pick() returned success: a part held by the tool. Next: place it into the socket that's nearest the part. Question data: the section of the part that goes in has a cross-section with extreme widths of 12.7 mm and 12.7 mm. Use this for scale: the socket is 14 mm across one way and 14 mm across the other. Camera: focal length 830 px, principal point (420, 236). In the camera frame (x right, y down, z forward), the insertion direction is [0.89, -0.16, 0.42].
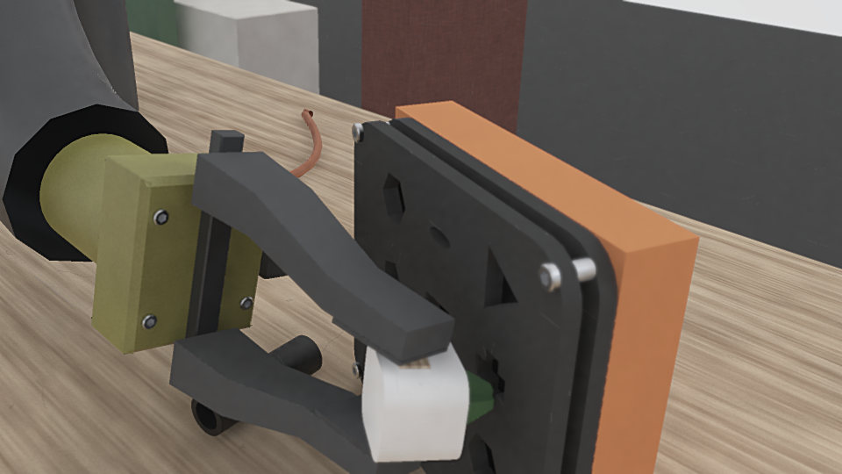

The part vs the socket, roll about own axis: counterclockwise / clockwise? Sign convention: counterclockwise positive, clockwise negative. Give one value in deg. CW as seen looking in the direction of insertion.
3
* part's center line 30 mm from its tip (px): (374, 399)
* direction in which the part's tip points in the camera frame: [0.97, 0.03, 0.24]
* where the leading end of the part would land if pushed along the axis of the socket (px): (504, 393)
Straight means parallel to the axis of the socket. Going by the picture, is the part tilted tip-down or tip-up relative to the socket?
tip-down
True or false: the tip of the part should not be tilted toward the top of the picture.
False
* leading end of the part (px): (489, 397)
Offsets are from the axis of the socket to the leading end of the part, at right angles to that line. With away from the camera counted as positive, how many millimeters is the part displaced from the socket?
-6 mm
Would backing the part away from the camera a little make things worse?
No
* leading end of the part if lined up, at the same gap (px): (474, 382)
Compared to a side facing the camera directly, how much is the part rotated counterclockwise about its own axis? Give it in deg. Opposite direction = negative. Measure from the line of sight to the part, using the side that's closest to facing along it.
-32
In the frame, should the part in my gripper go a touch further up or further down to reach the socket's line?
up
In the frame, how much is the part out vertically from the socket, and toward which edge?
5 mm, toward the bottom edge
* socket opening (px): (489, 378)
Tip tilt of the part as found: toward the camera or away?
As found, the tip is tilted 8° toward the camera.
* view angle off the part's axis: 72 degrees
